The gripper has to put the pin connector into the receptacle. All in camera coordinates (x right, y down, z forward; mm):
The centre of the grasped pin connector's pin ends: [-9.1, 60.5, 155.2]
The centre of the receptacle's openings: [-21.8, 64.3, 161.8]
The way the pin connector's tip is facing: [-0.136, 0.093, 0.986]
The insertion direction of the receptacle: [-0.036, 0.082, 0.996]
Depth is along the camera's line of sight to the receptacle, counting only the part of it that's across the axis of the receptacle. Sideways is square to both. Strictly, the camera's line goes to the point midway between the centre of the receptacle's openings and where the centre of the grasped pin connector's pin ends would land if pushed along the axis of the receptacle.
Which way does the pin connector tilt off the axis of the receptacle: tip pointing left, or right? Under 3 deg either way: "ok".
Left
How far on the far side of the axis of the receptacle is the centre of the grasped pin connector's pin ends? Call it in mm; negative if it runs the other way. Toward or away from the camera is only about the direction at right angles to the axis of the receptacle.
-5.6
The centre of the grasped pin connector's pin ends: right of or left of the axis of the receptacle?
Right
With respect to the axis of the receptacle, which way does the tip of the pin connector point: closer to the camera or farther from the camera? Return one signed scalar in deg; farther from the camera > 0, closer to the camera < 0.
2
